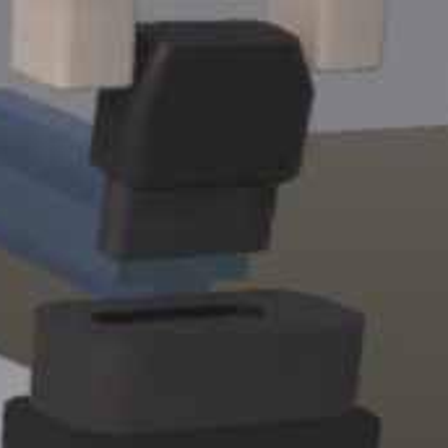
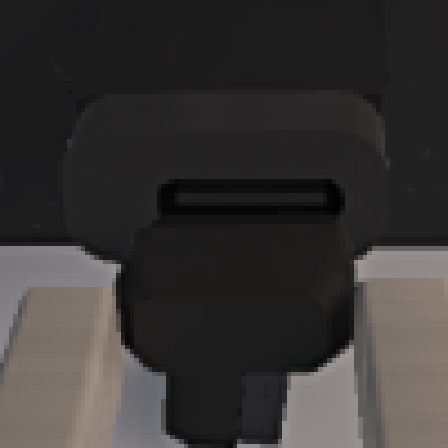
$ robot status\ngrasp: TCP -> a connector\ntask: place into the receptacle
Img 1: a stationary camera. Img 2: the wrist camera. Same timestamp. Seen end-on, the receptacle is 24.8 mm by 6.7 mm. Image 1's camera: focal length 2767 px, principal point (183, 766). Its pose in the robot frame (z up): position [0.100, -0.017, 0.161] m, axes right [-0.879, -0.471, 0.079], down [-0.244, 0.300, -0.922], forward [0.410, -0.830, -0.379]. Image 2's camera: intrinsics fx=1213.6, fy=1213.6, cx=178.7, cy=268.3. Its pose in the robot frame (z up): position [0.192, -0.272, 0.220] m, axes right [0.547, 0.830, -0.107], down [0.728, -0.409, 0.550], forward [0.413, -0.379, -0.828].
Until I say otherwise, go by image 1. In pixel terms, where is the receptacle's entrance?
(177, 314)
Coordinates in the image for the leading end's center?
(182, 247)
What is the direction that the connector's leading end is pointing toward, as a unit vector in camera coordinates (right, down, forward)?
[-0.15, 0.85, 0.50]
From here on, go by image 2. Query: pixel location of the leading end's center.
(244, 236)
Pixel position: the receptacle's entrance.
(249, 201)
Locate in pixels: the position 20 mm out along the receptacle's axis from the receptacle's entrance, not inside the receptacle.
(239, 287)
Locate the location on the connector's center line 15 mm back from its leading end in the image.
(237, 287)
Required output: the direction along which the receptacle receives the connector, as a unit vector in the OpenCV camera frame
[0.11, -0.55, 0.83]
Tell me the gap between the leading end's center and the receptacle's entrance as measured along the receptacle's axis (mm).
8
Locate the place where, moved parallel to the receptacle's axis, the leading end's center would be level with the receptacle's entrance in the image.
(248, 202)
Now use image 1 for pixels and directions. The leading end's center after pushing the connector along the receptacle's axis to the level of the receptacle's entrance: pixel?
(177, 314)
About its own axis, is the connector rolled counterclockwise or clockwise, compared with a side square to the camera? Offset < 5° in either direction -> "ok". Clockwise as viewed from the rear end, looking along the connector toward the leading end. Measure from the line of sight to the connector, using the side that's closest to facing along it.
Counterclockwise
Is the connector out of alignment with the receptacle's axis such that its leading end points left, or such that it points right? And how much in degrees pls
4.2° left
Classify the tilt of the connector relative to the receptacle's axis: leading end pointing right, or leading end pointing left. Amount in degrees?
4.2° left
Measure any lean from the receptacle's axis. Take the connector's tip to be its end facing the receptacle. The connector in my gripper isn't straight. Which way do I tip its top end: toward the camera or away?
Away from the camera.
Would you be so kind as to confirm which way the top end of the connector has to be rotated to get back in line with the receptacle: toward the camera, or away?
Away
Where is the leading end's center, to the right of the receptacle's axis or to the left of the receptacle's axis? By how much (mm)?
0 mm
